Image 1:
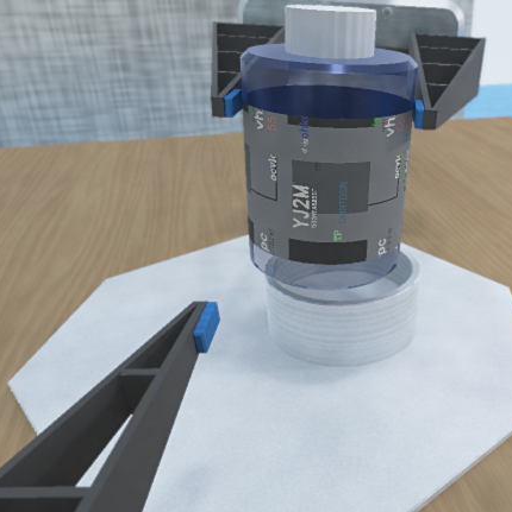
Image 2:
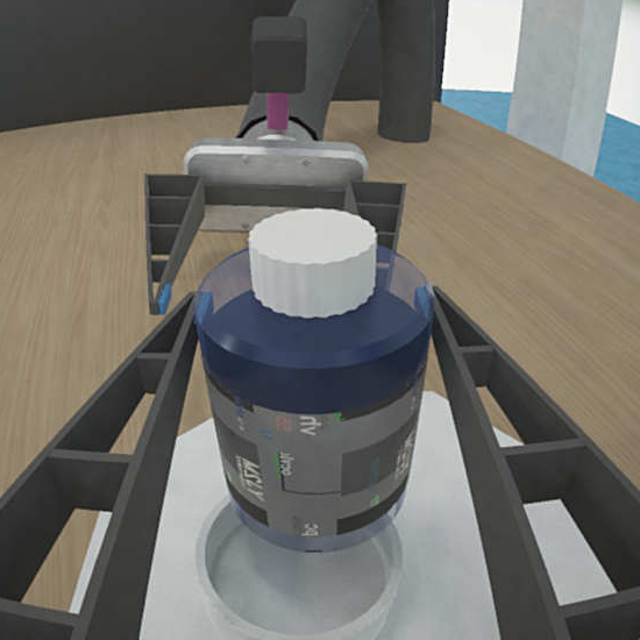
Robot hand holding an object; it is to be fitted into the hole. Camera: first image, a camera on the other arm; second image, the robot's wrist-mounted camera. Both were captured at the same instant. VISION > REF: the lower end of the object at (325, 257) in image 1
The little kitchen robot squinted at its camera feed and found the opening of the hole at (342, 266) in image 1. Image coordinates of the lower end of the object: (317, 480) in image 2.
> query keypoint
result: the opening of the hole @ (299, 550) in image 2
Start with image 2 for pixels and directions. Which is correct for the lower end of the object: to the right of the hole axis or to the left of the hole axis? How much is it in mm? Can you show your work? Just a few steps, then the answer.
Bottom at (317, 480), hole at (299, 550)
Gap along the axis ≈ 12.0 mm
Pushed straight in, it lands at (315, 504)
Its miss has a component of 13.6 px to the right
Scale that way ≈ 3.32 px/mm
Offset = 13.6 / 3.32 = 4.1 mm
=> 4.1 mm right

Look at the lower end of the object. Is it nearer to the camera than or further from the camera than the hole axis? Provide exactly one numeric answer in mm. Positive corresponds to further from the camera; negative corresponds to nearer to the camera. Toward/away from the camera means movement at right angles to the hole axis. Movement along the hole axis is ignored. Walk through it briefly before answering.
Image 2: bottom at (317, 480), hole at (299, 550)
Image 1: bottom at (325, 257), hole at (342, 266)
Let g be the gap along the axis, d the offset away from image 2's camera, and s the offset to the right in image 2
s ≈ 4.1 mm
In image 2 it looks 21.0 mm out along the axis: 0.51 g + 0.86 d - 0.02 s = 21.0
In image 1 it looks 3.3 mm out along the axis: 0.9 g - 0.44 d + 0.05 s = 3.3
Solving: g = 12.0 mm, d = 17.4 mm
=> 17.4

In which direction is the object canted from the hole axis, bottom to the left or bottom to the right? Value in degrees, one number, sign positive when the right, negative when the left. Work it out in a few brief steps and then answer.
Bottom at (317, 480)
50 mm back along its center line: (315, 348)
If it were straight, that would be at (326, 349)
The difference has a component of 11.4 px to the left
At about 4.24 px/mm, that's 11.4 / 4.24 = 2.7 mm
Its top leans asin(2.7 / 50) = 3° that way, so its bottom points to the right
=> 3
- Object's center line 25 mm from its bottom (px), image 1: (326, 190)
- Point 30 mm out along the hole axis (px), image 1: (341, 193)
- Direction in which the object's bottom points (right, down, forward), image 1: [-0.05, 0.87, 0.49]
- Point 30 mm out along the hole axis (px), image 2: (301, 490)
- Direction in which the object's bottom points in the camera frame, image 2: [0.03, 0.86, 0.51]
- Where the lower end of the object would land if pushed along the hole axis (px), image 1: (326, 286)
